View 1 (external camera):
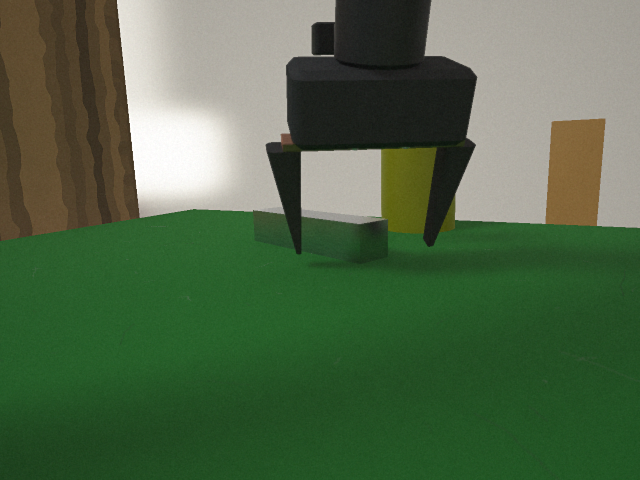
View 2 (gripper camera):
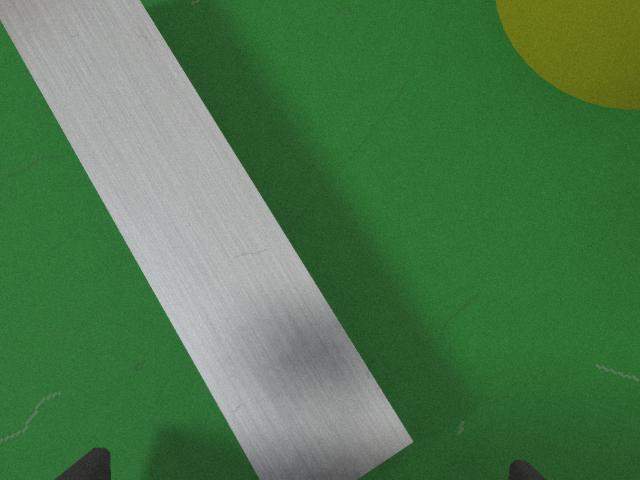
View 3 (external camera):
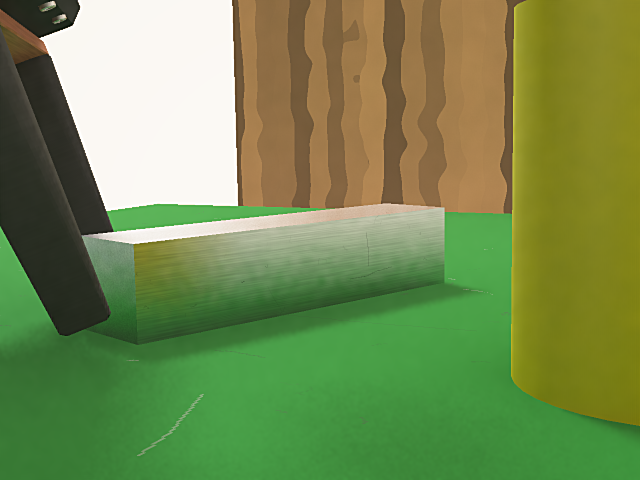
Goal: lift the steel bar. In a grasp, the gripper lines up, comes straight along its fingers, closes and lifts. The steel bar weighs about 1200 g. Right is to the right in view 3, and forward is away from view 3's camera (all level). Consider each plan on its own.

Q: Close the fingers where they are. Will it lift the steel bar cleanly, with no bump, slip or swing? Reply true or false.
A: false

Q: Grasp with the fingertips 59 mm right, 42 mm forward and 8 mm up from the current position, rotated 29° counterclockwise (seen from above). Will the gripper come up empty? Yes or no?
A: No

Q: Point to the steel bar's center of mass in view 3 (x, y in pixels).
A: (283, 261)

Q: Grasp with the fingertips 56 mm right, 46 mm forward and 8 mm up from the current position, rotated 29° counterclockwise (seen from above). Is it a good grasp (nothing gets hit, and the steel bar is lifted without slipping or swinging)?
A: Yes

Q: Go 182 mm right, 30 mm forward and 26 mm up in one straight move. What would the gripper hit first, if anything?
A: The steel bar

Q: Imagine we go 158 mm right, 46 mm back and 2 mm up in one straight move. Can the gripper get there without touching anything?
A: No

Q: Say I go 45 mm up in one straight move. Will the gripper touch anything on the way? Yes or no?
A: No
